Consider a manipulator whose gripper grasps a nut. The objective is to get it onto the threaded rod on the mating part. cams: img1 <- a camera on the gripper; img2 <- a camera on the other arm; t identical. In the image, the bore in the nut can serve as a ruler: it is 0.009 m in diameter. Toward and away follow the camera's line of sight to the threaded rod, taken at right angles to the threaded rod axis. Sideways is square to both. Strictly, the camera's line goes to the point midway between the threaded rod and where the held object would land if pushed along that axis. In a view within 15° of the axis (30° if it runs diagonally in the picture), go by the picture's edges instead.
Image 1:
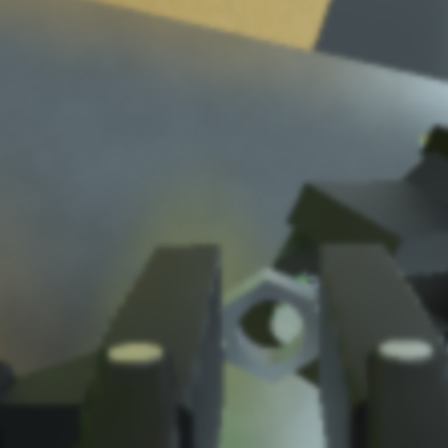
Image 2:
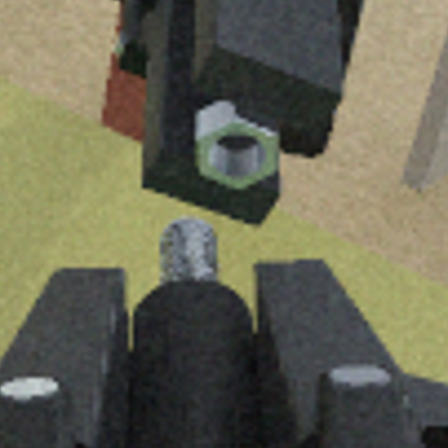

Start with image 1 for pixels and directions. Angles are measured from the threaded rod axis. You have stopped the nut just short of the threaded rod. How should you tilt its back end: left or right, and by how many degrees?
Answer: Left, 7°
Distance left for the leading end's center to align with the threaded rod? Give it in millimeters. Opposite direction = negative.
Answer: -3.8
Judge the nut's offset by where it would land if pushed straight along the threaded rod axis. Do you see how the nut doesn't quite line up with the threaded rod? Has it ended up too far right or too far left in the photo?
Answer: It's ended up too far left.
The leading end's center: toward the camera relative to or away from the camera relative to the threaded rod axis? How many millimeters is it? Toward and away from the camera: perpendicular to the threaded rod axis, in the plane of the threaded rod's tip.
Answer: 8.6 mm toward
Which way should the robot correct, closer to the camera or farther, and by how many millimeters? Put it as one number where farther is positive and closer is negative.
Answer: +8.6 mm
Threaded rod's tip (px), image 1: [294, 324]
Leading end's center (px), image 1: [270, 317]
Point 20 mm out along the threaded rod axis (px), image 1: [280, 362]
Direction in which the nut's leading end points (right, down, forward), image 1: [-0.03, -0.30, 0.95]
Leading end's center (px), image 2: [237, 155]
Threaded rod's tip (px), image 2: [188, 238]
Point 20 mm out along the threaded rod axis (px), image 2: [185, 163]
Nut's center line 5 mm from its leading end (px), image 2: [237, 136]
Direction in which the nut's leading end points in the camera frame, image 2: [0.00, 0.73, -0.68]
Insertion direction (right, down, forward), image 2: [0.04, 0.65, -0.76]
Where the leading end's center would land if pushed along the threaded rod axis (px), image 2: [248, 261]
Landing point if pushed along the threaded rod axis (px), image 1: [292, 269]
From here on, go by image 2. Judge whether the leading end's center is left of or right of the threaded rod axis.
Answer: Right
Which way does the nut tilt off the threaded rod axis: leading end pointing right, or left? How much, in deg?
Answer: 3° left
